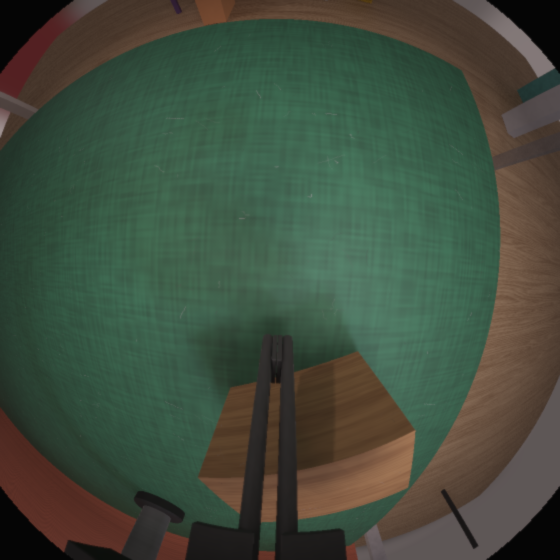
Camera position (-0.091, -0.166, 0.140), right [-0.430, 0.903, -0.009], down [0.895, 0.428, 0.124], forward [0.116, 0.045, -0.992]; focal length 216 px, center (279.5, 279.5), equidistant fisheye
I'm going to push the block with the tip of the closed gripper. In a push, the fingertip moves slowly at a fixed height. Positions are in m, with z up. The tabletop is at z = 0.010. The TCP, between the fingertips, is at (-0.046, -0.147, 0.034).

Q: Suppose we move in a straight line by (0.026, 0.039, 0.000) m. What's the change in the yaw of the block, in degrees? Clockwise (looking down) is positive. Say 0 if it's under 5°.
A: 15
